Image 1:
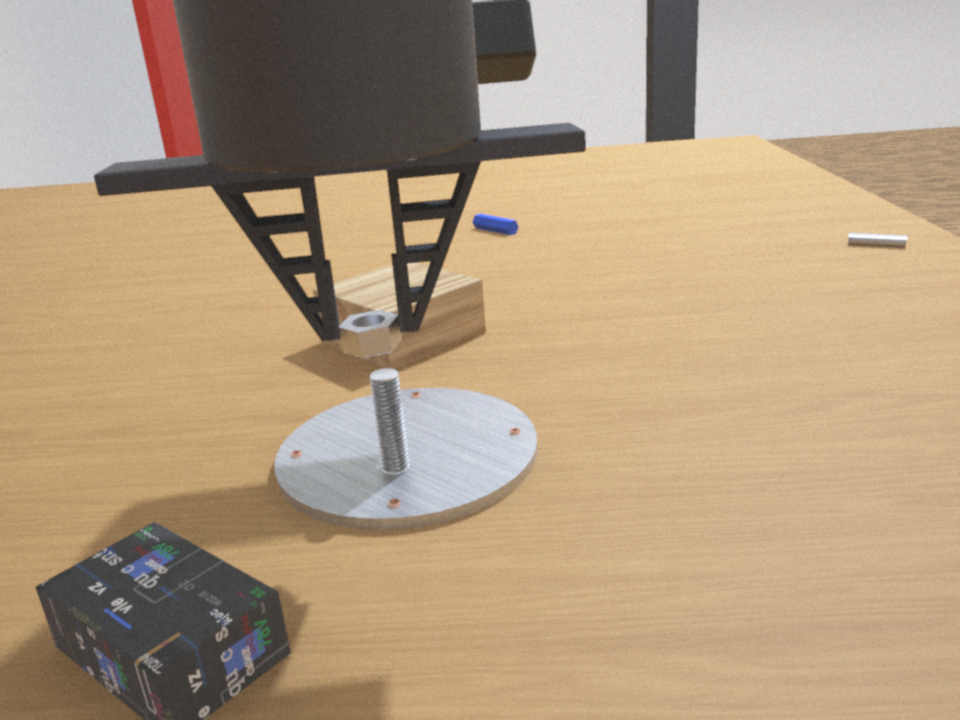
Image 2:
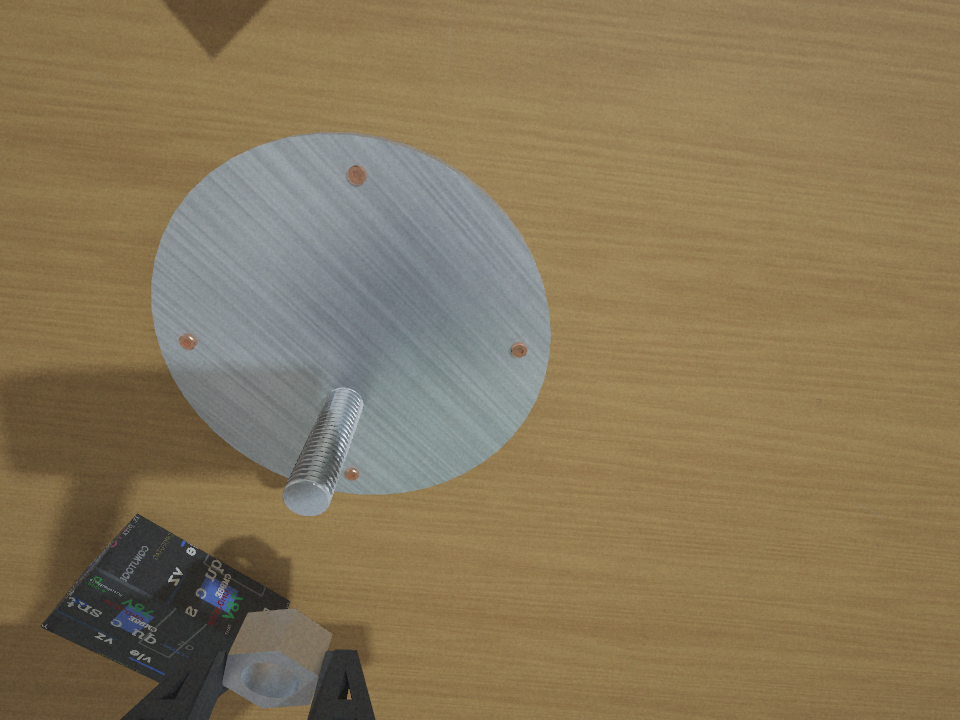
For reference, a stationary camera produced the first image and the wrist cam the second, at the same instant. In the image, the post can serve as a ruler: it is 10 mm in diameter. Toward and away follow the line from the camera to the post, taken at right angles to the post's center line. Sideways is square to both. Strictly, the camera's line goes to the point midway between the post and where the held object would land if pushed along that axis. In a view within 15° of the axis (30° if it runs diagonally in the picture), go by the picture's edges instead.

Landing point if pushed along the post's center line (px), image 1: (379, 397)
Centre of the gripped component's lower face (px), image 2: (286, 636)
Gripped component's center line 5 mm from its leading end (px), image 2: (277, 661)
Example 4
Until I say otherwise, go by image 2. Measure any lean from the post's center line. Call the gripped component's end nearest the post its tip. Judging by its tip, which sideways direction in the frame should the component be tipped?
Left
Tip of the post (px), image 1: (383, 373)
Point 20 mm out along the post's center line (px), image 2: (272, 580)
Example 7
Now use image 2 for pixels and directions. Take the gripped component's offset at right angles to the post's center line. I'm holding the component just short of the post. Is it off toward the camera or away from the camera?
It's off away from the camera.
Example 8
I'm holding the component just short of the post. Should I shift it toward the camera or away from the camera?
I should shift it toward the camera.
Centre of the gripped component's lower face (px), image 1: (372, 346)
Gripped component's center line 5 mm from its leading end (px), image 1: (370, 331)
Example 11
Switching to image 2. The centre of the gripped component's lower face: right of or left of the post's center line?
Right
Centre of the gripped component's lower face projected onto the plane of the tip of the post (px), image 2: (312, 563)
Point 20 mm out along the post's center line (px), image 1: (376, 318)
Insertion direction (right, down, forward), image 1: [0.07, 0.92, 0.39]
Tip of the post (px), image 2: (305, 499)
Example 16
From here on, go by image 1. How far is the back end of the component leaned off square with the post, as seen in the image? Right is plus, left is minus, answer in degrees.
-2°
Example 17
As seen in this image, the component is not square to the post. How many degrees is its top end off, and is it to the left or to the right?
2 degrees, to the left
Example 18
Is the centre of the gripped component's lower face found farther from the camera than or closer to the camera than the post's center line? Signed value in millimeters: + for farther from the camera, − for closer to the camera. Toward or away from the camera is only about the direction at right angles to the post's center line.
-18.3
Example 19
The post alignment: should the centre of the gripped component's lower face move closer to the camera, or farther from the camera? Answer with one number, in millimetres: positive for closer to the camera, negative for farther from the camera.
-18.3
